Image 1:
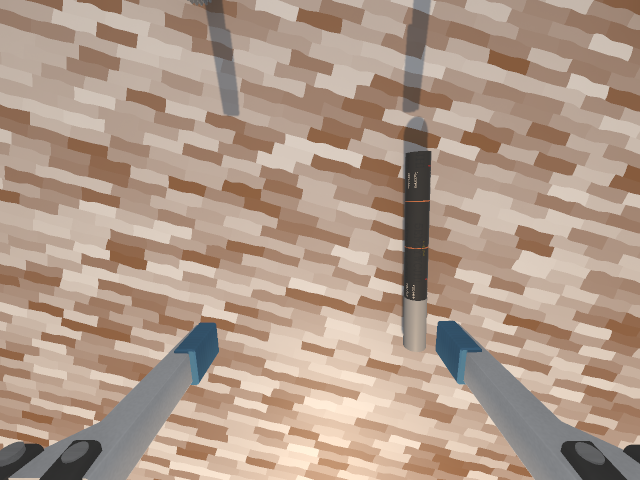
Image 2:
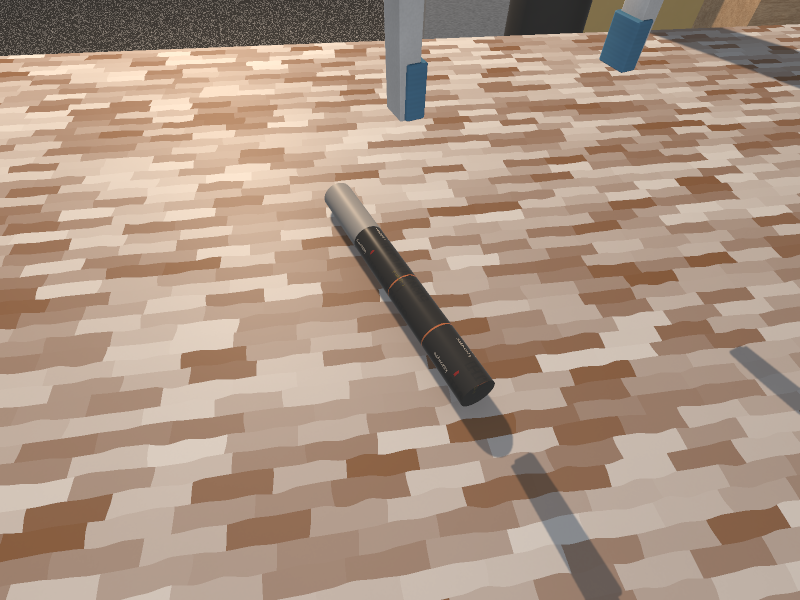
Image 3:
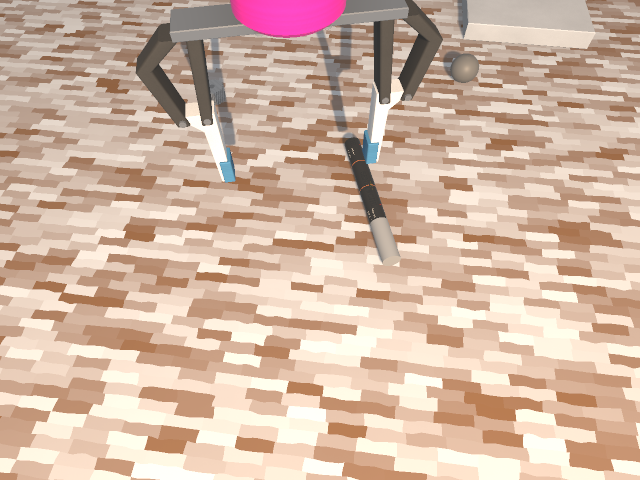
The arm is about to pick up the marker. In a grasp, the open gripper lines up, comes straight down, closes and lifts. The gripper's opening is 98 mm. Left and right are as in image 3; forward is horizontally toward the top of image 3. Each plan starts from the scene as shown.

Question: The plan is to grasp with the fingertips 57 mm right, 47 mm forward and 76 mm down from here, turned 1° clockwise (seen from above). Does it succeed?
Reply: Yes.

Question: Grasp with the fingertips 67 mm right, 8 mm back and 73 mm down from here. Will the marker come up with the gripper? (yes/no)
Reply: yes

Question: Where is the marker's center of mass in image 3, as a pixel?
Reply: [370, 197]

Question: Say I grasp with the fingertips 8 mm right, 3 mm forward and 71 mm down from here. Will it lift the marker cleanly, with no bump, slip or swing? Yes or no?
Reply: No

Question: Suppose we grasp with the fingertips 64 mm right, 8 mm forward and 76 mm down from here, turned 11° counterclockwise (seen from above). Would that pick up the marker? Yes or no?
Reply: Yes

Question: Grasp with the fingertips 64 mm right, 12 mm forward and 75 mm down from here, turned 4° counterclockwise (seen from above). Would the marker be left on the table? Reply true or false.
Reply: false
